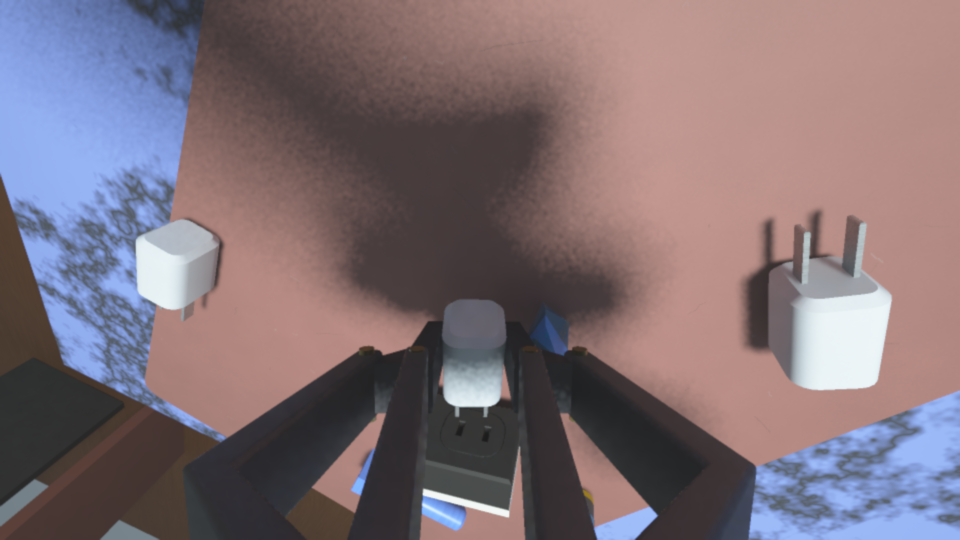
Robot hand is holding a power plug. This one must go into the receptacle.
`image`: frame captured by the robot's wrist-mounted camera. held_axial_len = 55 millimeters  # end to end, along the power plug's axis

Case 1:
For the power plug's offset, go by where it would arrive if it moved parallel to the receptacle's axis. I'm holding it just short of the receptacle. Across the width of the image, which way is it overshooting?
To the left.
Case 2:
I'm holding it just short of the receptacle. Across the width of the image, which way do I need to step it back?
To the right.
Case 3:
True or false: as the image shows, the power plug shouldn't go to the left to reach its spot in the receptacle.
True
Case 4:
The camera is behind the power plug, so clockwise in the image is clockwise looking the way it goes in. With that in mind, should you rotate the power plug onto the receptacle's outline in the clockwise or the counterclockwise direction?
Rotate it in the clockwise direction.
